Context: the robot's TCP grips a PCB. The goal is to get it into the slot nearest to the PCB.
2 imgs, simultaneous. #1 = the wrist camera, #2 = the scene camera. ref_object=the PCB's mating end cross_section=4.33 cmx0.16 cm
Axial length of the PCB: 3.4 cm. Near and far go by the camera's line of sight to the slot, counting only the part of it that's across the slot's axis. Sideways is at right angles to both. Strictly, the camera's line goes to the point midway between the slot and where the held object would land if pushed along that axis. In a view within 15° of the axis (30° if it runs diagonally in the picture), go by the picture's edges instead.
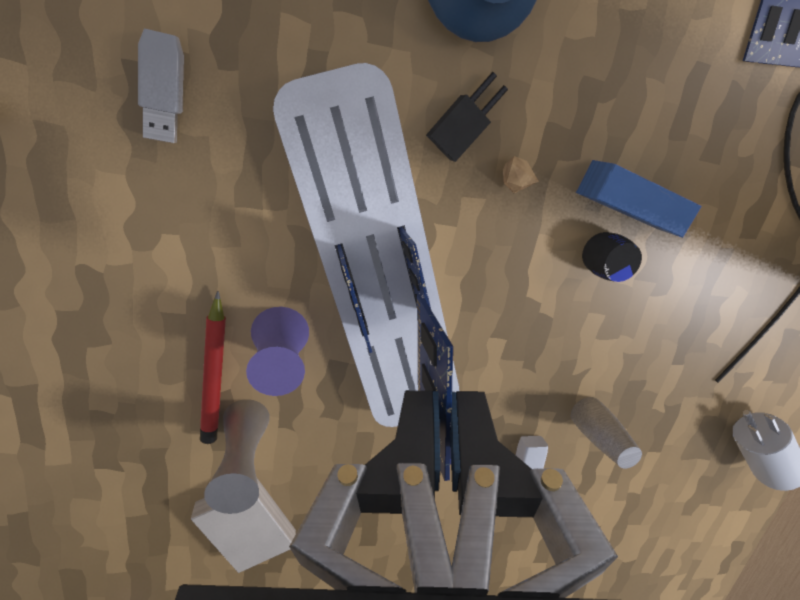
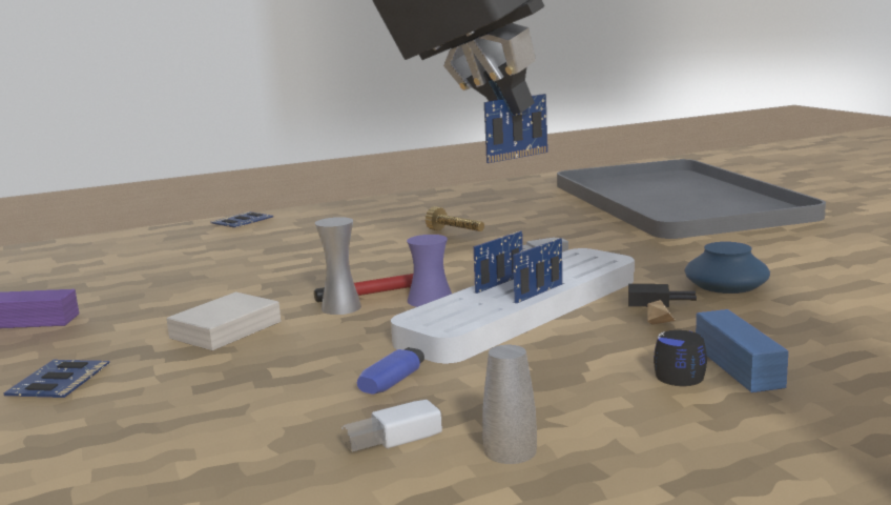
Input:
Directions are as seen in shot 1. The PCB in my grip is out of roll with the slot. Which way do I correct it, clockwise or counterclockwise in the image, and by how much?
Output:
Counterclockwise, by 12°.

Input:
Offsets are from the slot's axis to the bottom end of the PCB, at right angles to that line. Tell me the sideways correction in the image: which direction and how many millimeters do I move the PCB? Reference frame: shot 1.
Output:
Left, 1.0 mm

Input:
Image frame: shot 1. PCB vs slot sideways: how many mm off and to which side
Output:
1.0 mm, right

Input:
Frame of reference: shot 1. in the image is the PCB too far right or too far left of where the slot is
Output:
too far right

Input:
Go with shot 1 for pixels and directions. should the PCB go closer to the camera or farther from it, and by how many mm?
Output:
farther from the camera, 0.9 mm

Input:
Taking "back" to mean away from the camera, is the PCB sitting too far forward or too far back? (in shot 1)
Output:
too far forward
